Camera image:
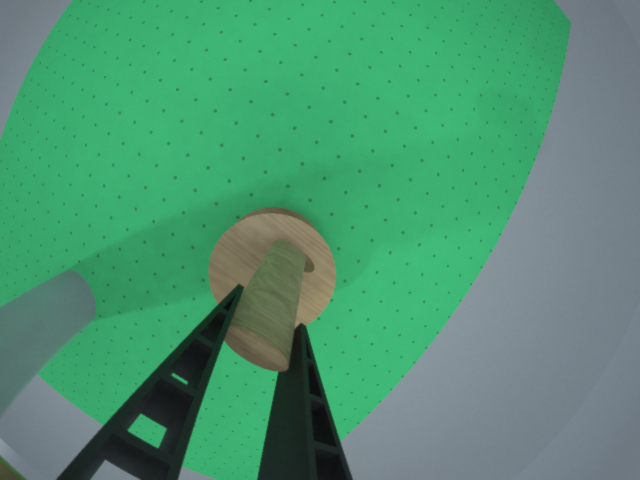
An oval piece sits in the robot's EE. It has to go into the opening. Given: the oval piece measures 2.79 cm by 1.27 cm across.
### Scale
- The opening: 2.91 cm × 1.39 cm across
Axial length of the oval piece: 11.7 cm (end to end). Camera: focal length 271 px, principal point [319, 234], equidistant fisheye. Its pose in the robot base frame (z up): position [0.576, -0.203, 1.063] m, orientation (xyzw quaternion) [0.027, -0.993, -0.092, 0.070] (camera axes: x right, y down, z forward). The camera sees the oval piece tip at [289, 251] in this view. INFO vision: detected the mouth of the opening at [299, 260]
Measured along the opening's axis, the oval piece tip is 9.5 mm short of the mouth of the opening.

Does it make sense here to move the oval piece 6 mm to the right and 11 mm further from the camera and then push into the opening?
Not yet. Swing the oval piece's tail end 8.4 degrees to the right, pivoting on its leading end. Roll it 2.1 degrees clockwise, as seen from its tail end. Then make that move, and push it straight in.

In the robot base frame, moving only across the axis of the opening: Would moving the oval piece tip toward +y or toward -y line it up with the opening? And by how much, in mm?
+y, 9 mm

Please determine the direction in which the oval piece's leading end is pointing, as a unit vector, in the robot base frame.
[-0.14, -0.06, -0.99]

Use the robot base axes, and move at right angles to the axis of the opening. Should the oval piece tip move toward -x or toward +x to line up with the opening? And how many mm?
-x, 8 mm

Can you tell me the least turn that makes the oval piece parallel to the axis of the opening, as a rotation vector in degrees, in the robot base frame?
[3, -8, 0]
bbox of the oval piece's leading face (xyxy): [274, 239, 305, 264]
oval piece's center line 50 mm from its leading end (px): [280, 277]
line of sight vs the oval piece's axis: 18.4 degrees
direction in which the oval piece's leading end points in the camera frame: [0.01, -0.24, 0.97]
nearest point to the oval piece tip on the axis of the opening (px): [300, 263]
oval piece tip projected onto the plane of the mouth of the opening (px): [289, 248]
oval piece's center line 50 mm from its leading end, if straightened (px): [292, 273]
